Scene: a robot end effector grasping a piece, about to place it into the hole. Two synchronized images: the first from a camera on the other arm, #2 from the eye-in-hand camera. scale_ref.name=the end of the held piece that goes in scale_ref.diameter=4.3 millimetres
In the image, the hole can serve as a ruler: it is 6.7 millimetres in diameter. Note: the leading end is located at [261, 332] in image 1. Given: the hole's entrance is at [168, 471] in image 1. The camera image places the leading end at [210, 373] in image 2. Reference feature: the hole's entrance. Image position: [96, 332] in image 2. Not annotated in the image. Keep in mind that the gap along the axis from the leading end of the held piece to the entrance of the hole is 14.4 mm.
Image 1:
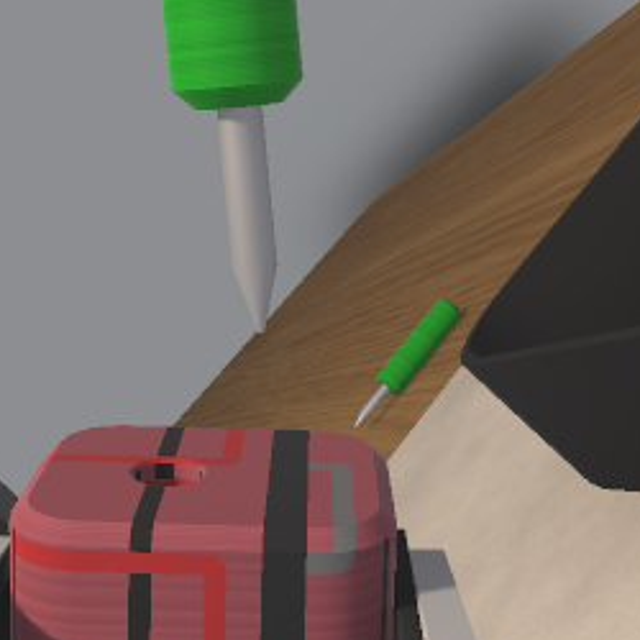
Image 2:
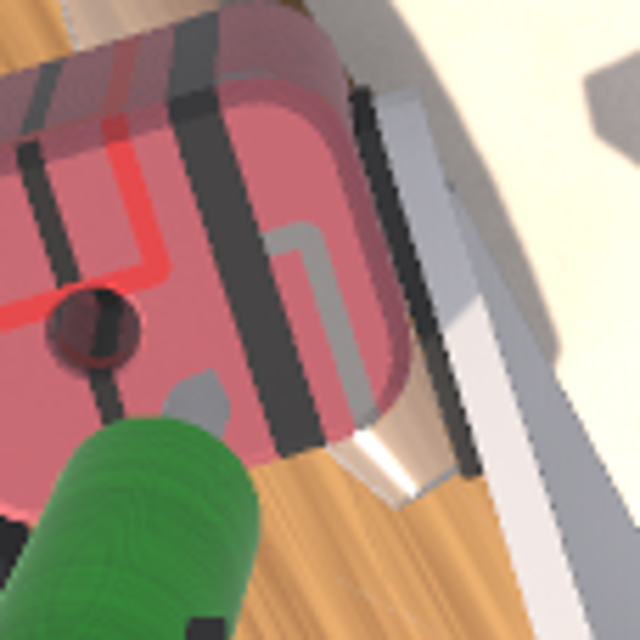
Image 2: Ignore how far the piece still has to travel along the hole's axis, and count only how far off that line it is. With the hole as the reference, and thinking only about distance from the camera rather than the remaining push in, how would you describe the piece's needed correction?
Further from the camera
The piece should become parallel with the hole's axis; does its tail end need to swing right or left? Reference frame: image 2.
Right
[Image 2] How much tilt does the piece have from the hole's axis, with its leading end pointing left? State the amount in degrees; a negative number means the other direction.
-6.6
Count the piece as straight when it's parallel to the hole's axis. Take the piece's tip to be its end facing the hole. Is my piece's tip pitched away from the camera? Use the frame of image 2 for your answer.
No.
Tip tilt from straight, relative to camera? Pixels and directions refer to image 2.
1.6° toward the camera.
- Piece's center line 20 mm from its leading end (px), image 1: [241, 123]
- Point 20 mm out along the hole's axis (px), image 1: [170, 270]
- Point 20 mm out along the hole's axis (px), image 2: [77, 432]
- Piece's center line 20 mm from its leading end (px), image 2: [166, 491]
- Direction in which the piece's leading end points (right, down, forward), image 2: [0.14, -0.15, 0.98]
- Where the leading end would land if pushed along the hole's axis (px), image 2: [214, 305]
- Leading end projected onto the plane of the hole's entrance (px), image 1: [258, 476]
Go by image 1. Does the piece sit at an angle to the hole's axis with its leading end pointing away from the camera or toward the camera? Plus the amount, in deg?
Toward, 1.8°
